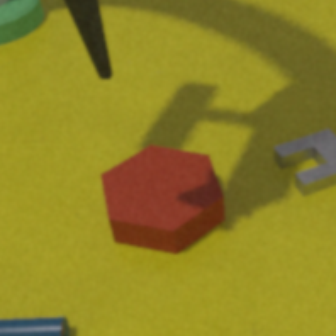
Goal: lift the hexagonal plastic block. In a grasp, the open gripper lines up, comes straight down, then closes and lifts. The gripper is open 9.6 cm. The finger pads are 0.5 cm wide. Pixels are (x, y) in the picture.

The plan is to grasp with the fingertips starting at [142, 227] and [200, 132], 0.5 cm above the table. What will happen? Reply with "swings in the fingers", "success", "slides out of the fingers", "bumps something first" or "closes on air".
bumps something first
